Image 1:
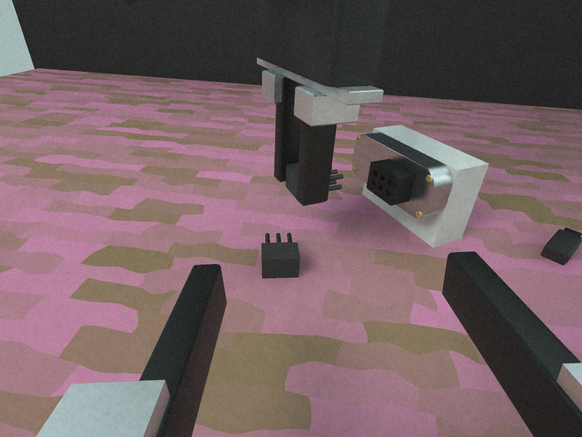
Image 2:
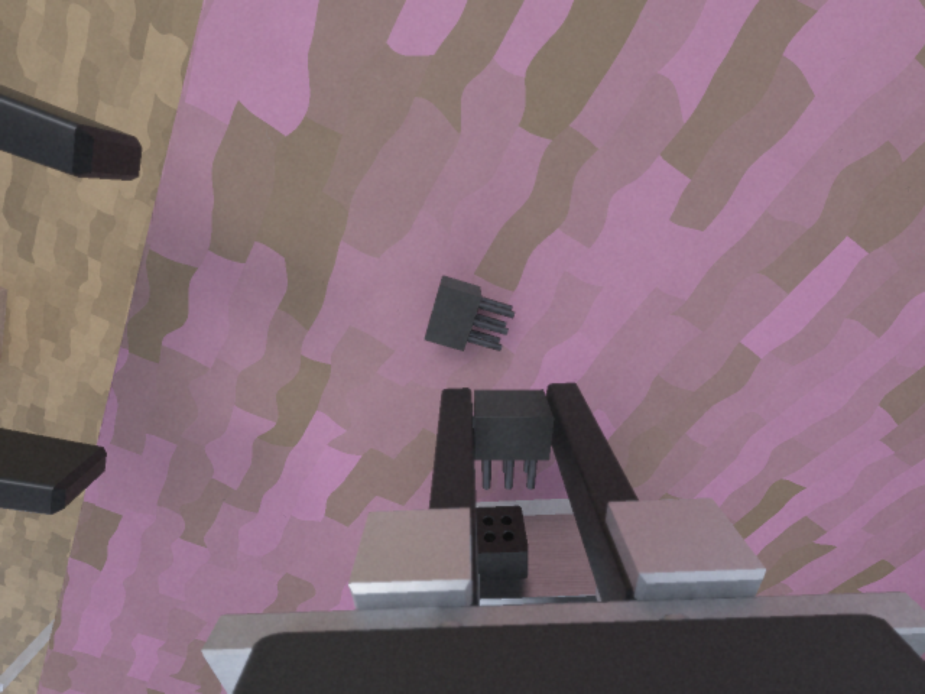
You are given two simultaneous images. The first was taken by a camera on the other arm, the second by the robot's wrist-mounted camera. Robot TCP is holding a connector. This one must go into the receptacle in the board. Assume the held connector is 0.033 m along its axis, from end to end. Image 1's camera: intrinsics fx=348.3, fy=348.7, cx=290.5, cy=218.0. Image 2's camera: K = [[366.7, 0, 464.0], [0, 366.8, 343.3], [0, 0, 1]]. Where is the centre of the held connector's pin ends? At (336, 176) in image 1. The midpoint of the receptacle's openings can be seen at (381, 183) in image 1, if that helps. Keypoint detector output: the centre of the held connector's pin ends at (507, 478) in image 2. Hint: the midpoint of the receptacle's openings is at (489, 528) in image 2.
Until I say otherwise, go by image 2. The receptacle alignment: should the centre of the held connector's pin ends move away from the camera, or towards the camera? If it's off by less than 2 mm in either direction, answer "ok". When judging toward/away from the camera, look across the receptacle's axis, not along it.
Away
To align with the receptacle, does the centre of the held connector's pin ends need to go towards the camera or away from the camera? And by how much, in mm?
8 mm away
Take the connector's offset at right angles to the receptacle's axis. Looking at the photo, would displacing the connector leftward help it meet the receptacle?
Yes
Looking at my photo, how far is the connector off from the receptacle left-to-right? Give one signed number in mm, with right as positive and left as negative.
+8 mm
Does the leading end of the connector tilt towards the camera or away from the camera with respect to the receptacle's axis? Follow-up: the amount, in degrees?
0°
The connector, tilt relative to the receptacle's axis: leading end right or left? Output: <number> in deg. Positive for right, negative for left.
-3
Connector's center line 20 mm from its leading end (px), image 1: (310, 180)
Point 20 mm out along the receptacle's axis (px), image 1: (358, 187)
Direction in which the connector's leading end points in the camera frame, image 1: [0.92, -0.18, 0.34]
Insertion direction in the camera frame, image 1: [0.90, -0.20, 0.38]
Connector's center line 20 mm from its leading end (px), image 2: (509, 434)
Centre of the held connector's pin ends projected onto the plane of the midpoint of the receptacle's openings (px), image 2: (508, 544)
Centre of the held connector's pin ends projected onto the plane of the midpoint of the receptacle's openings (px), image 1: (376, 169)
